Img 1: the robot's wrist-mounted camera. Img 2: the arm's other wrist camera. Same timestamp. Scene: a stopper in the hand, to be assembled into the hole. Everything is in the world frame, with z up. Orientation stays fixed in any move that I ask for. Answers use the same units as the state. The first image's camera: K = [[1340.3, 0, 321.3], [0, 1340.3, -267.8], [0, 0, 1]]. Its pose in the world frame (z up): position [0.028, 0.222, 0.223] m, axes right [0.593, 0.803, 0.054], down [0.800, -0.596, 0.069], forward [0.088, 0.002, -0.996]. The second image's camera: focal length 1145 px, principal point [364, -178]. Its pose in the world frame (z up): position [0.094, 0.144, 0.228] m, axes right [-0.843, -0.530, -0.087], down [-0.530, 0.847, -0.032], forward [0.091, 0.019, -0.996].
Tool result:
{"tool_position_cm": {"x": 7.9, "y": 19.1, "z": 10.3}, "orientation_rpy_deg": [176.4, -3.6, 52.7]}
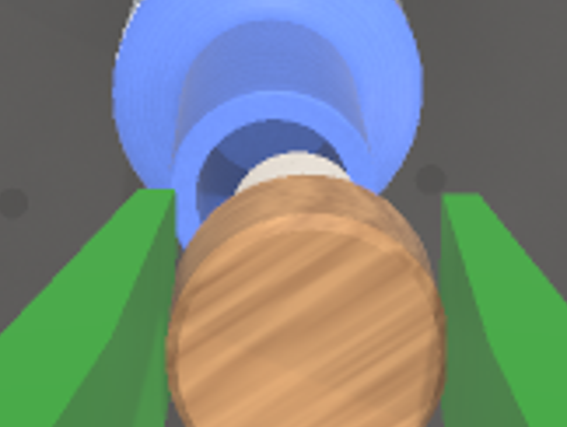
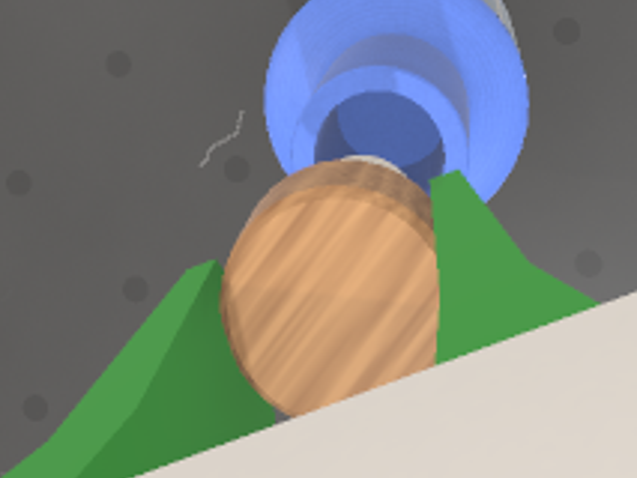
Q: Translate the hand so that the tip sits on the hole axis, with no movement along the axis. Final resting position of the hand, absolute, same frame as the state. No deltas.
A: {"x": 8.0, "y": 18.7, "z": 10.3}

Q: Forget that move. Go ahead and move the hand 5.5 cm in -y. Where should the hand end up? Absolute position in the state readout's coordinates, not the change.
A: {"x": 7.9, "y": 13.6, "z": 10.3}
